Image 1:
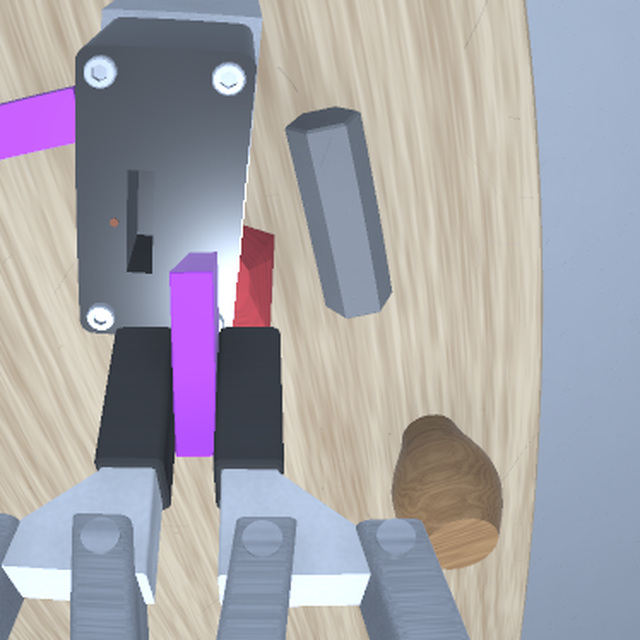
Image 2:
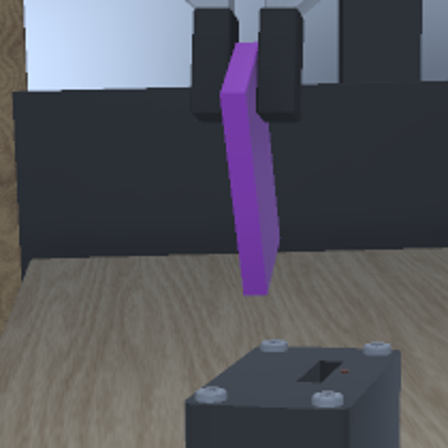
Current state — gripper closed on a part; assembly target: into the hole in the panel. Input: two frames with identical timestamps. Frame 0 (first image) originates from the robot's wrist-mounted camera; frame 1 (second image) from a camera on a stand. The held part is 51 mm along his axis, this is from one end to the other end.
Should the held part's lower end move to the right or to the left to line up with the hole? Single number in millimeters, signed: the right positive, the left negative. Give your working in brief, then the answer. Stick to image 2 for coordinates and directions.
Tip at [262, 267], hole at [320, 371]
Gap along the axis ≈ 23.1 mm
Pushed straight in, it lands at [263, 362]
Its miss has a component of 57.1 px to the left
Scale that way ≈ 4.18 px/mm
Offset = 57.1 / 4.18 = 13.7 mm
Final answer: 13.7

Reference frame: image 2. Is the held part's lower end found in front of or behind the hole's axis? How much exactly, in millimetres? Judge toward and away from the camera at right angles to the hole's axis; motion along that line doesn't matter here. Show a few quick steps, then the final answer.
Image 2: tip at [262, 267], hole at [320, 371]
Image 1: tip at [204, 314], hole at [140, 223]
Let g be the gap along the axis, d the offset away from image 2's camera, and s the offset to the right in image 2
s ≈ -13.7 mm
In image 2 it looks 25.0 mm out along the axis: 0.98 g + 0.2 d = 25.0
In image 1 it looks 13.9 mm out along the axis: 0.43 g + 0.8 d + 0.41 s = 13.9
Solving: g = 23.1 mm, d = 12.0 mm
Final answer: behind, 12.0 mm

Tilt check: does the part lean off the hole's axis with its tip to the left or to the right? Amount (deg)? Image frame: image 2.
right, 5°

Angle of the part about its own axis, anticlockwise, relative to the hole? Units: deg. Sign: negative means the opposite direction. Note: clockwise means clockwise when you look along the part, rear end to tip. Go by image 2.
6

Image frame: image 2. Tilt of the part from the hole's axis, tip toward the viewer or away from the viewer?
away

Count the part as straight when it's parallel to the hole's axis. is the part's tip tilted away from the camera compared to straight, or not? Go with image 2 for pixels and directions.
yes
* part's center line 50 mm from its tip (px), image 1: [194, 364]
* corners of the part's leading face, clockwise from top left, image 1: [189, 252], [217, 251], [220, 374], [192, 375]
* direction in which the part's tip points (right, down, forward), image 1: [-0.01, -0.19, 0.98]
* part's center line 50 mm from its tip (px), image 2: [241, 73]
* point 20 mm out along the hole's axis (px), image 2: [320, 286]
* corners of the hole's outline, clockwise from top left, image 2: [296, 381], [319, 360], [343, 361], [321, 382]
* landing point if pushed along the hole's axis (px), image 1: [209, 261]
